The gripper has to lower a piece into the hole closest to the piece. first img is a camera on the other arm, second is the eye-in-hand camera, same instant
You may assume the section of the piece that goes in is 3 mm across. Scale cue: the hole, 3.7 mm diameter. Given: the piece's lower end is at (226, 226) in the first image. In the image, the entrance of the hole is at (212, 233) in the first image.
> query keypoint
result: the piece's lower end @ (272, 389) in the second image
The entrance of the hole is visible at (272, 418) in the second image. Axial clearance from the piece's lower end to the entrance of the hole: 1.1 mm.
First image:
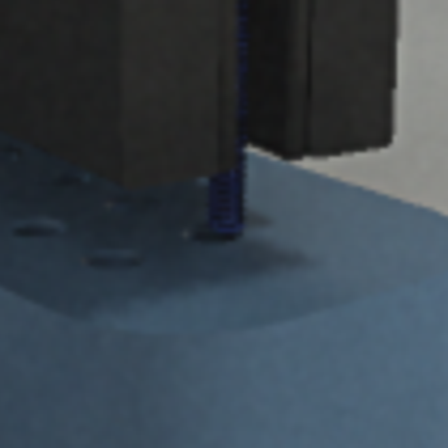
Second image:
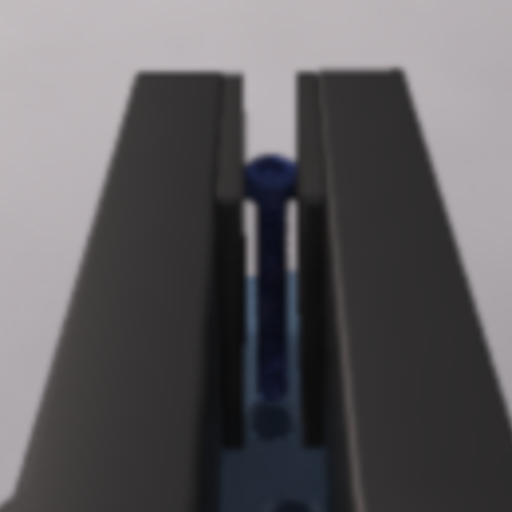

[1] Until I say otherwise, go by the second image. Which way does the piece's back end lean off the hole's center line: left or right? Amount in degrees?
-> 0°
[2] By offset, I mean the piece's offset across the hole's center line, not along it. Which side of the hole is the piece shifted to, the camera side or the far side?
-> The far side, 2 mm.
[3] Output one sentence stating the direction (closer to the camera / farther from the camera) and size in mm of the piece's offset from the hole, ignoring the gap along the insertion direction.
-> The piece is 2 mm farther from the camera.
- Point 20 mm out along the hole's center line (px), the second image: (270, 222)
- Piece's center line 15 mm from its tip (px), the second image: (271, 246)
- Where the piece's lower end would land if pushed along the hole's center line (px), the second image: (272, 399)
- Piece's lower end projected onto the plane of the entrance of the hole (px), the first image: (225, 240)
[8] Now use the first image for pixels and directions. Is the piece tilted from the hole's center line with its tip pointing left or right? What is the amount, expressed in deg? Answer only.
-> 0°
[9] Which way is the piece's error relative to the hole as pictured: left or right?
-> Right
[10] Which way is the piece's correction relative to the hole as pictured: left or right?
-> Left
